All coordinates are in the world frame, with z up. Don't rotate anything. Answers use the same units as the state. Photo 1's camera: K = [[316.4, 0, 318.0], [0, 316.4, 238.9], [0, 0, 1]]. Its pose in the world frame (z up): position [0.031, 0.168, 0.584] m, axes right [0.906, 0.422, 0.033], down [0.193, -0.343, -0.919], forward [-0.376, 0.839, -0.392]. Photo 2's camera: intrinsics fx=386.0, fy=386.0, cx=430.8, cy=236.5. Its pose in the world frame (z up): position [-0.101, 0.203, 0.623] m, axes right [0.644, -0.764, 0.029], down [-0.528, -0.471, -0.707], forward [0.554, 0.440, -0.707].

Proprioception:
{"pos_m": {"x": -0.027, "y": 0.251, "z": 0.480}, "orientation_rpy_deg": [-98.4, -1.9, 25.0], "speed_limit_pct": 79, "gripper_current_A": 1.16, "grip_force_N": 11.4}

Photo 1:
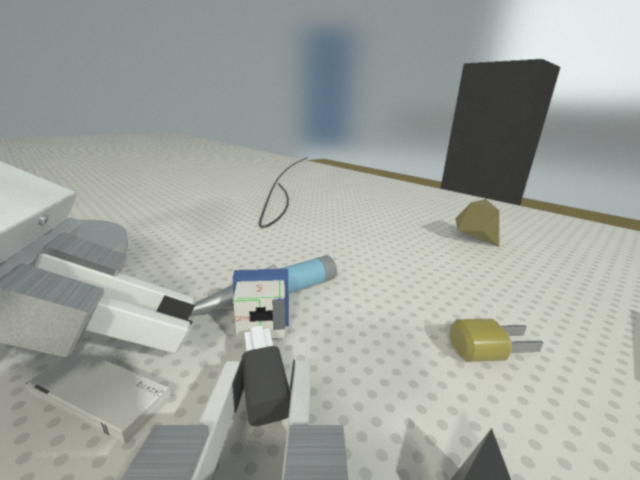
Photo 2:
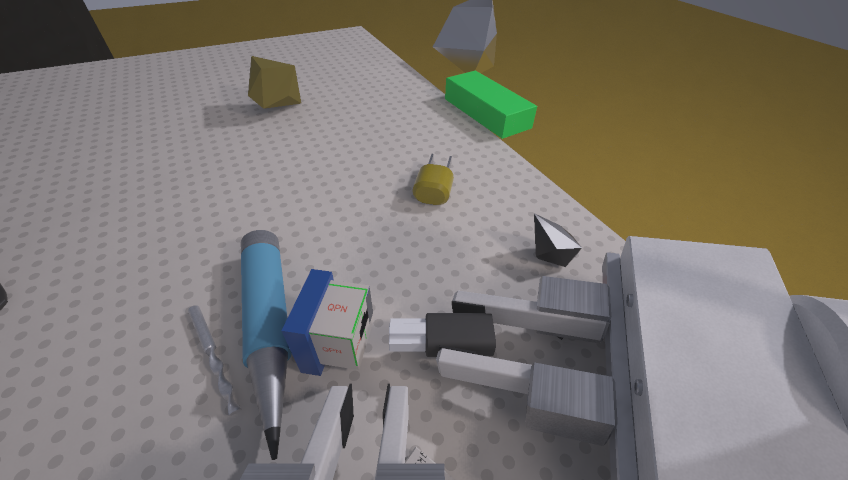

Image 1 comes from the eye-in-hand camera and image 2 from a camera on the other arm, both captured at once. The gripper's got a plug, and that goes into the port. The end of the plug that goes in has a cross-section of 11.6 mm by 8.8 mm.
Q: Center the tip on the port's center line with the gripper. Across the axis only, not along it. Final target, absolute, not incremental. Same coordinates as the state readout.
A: {"x": -0.026, "y": 0.252, "z": 0.483}
